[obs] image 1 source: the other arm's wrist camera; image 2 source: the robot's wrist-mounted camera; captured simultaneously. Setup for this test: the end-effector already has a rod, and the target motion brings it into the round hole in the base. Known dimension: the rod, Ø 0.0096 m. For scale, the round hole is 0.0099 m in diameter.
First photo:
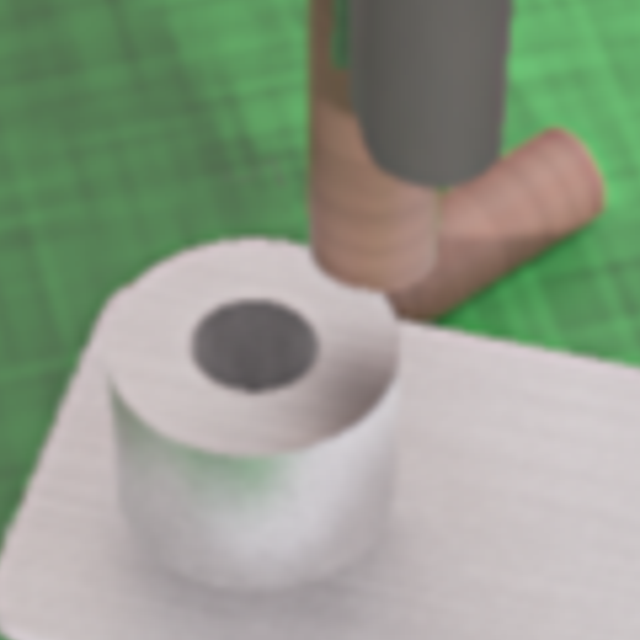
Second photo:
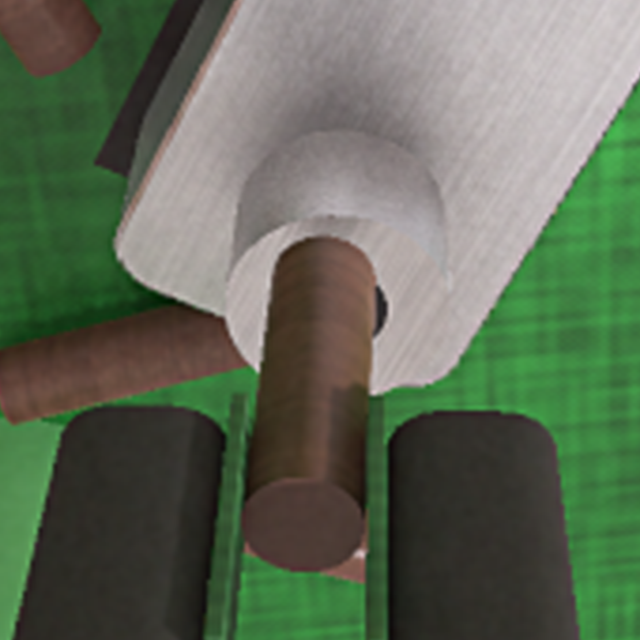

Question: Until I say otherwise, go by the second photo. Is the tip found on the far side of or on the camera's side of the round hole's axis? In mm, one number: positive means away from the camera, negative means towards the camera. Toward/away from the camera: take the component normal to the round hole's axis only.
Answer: -9.1

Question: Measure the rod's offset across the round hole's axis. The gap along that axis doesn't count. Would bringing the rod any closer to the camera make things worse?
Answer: Yes

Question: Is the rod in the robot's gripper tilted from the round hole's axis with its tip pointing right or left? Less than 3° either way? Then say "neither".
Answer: neither

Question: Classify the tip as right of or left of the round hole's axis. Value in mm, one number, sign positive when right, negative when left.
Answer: -1.4

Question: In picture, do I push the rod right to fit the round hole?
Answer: Yes
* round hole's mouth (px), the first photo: (254, 345)
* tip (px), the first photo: (372, 246)
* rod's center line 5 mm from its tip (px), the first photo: (374, 195)
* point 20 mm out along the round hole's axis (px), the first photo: (251, 145)
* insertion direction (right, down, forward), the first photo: [-0.05, 0.58, 0.81]
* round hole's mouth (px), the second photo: (337, 309)
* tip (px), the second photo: (323, 278)
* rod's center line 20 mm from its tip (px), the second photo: (311, 423)
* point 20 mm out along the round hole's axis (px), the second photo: (332, 447)
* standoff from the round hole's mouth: 7.6 mm
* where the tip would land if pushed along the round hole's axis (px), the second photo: (326, 231)
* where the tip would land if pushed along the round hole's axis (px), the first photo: (370, 319)
